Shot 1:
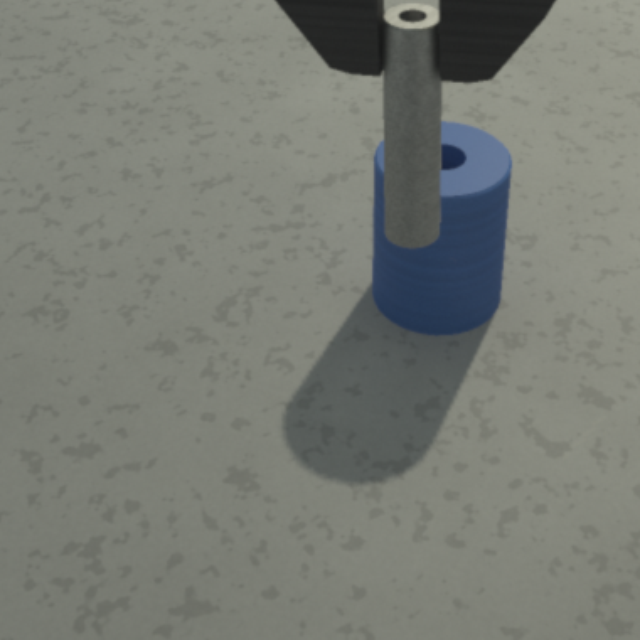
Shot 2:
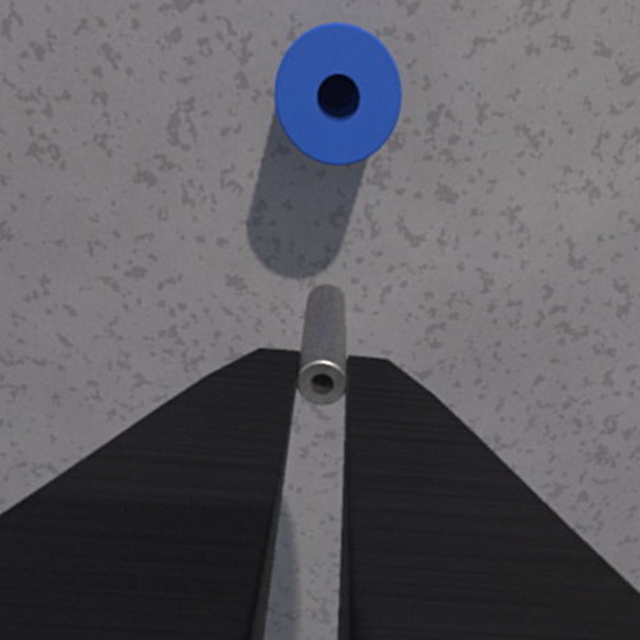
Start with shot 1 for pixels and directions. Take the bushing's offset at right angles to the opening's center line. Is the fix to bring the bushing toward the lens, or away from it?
Away from the lens, 32 mm.
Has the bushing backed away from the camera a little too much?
No
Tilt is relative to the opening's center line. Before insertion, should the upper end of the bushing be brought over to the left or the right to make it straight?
right
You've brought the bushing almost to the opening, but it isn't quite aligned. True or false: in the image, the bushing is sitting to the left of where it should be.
True
